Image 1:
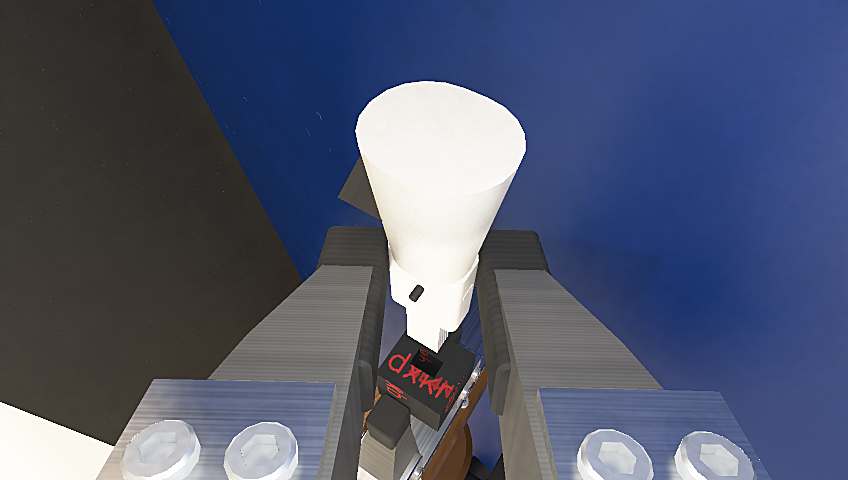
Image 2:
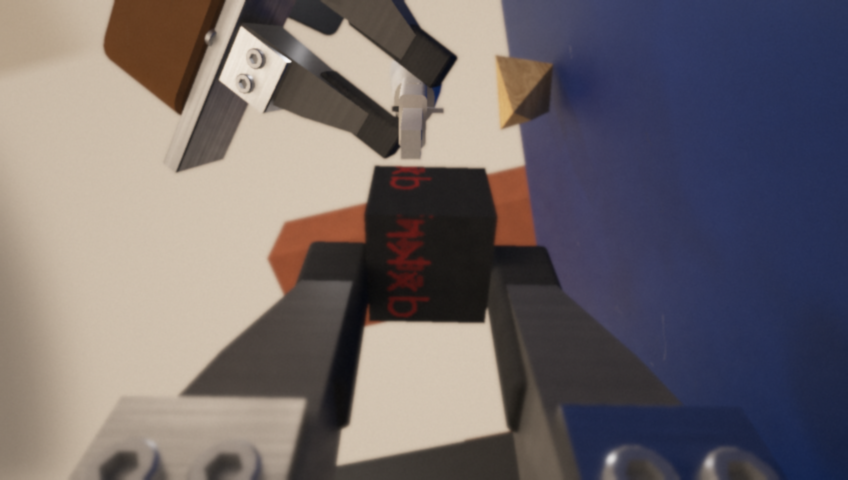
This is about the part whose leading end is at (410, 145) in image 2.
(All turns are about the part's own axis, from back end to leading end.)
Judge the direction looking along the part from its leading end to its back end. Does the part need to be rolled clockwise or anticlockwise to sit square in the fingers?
clockwise
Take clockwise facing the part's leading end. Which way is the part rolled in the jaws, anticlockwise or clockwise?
anticlockwise
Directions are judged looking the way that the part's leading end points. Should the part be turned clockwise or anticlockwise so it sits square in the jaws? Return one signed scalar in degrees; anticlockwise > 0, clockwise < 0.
31
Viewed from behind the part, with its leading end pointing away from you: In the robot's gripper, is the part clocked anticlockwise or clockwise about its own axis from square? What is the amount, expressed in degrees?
31° clockwise
